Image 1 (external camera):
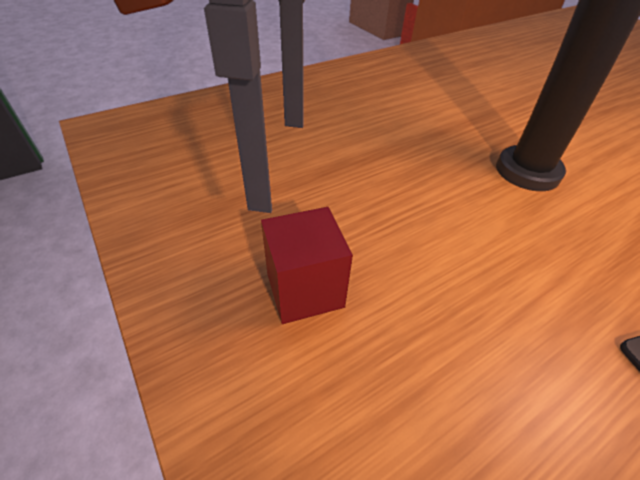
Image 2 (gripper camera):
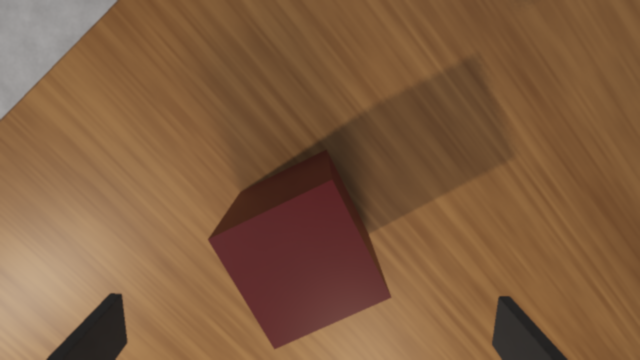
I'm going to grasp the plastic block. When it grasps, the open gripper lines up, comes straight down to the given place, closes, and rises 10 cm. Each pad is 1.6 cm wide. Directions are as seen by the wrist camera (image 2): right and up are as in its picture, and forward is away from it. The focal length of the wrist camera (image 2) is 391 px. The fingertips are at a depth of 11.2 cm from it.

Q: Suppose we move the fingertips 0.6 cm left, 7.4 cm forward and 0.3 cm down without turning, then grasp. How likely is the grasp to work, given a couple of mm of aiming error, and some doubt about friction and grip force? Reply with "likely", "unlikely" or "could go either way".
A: could go either way

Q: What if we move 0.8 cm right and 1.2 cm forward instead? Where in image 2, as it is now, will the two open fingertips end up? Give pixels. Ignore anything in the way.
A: (170, 304) and (502, 306)
